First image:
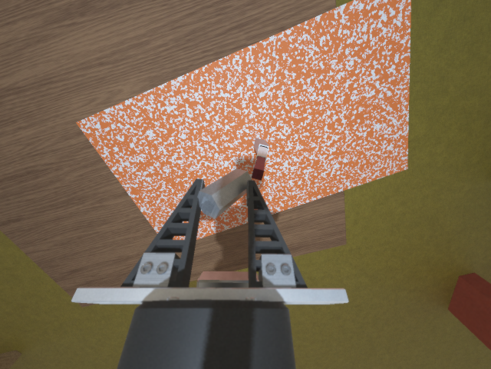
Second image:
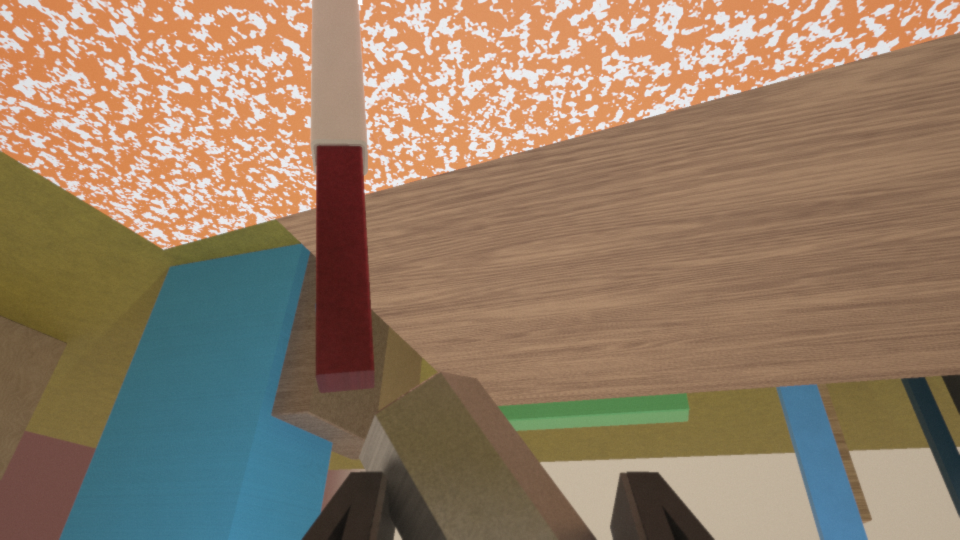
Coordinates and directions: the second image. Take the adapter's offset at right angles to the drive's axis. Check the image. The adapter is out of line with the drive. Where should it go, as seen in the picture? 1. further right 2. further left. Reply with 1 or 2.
2
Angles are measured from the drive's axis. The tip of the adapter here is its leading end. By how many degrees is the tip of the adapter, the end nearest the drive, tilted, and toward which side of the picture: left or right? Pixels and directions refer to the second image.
24° to the left
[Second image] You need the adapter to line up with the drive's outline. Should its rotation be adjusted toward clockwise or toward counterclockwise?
It should be adjusted toward counterclockwise.
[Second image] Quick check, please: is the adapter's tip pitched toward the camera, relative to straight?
No
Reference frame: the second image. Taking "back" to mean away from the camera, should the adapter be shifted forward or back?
back
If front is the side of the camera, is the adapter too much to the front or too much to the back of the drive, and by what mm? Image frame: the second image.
Too much to the front, 5.0 mm.
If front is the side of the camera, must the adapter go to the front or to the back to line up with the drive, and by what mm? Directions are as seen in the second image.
To the back, 5.0 mm.
